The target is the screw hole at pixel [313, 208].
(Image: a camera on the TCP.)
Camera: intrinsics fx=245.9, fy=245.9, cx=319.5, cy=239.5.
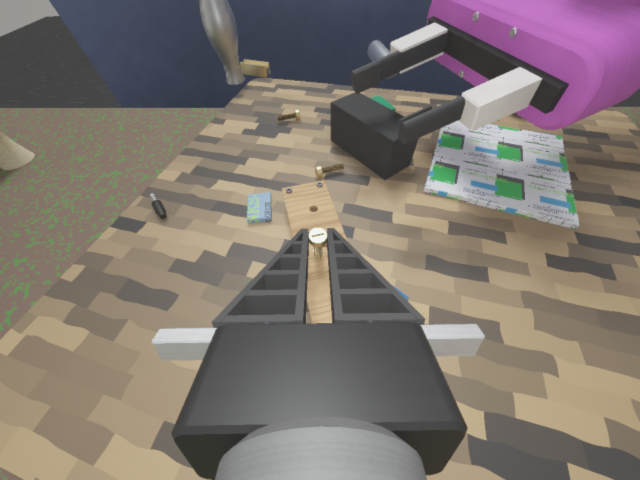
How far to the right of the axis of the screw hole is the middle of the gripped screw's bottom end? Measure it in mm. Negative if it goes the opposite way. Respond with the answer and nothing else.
0.4

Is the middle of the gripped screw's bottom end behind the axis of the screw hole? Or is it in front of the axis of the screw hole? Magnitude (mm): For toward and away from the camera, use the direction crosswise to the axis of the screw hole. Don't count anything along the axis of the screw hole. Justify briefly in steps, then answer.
Lower end at (318, 255), screw hole at (313, 208)
Gap along the axis ≈ 0.4 mm
Pushed straight in, it lands at (318, 256)
Its miss has a component of 47.3 px toward the viewer
Scale that way ≈ 1.08 px/mm
Offset = 47.3 / 1.08 = 43.8 mm
=> 43.8 mm in front
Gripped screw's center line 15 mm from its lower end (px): (318, 245)
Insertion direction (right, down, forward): [0.04, 0.57, 0.82]
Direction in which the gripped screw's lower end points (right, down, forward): [0.00, 0.49, 0.87]
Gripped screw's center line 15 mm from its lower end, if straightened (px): (317, 243)
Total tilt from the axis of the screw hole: 6°
